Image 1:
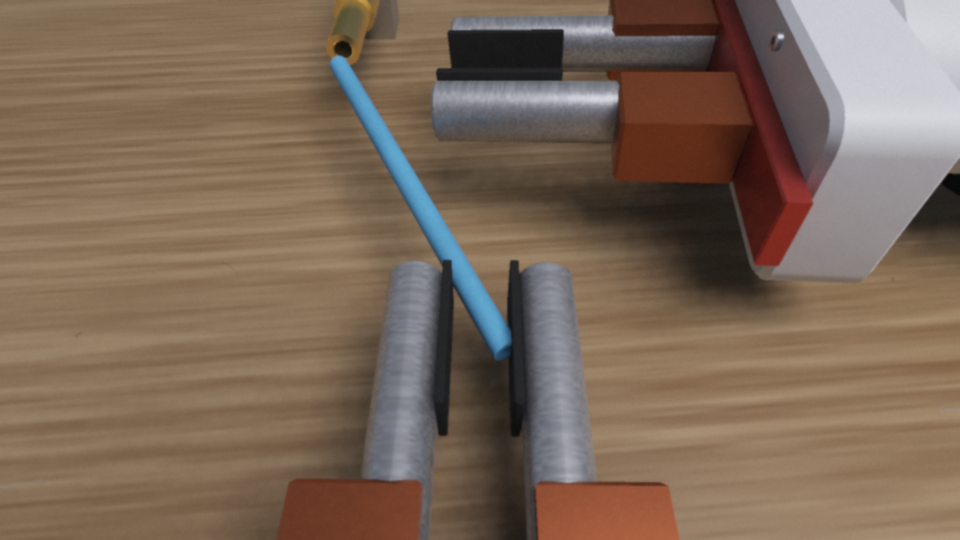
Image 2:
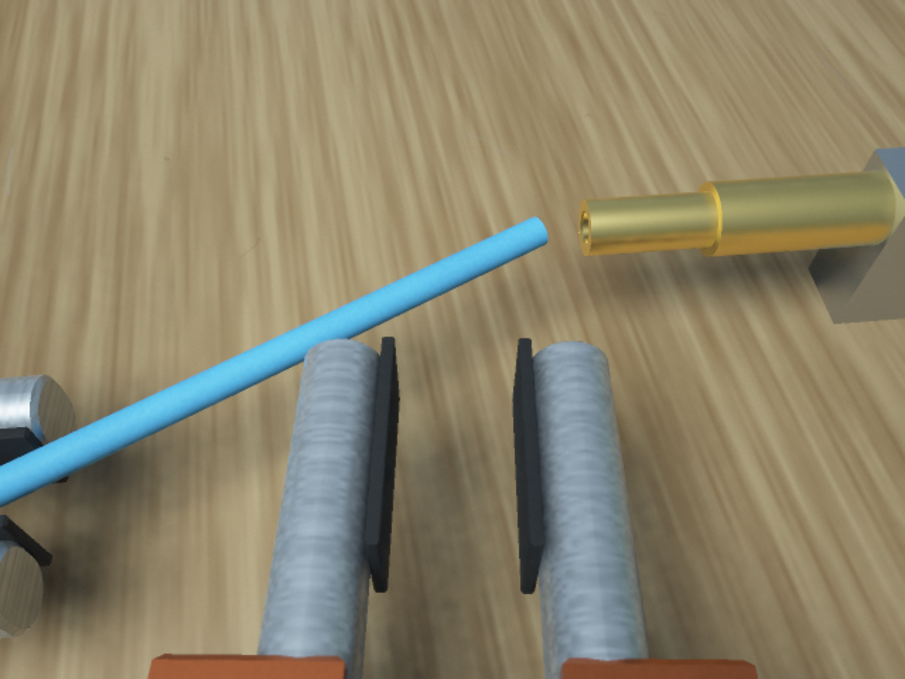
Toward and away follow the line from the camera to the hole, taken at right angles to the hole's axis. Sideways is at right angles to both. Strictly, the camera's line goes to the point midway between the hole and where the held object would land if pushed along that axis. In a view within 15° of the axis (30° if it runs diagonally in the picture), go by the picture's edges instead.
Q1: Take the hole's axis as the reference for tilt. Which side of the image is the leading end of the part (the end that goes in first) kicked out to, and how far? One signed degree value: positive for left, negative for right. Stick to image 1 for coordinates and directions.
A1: 24°

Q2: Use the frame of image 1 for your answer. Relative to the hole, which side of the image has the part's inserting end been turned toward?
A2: Left
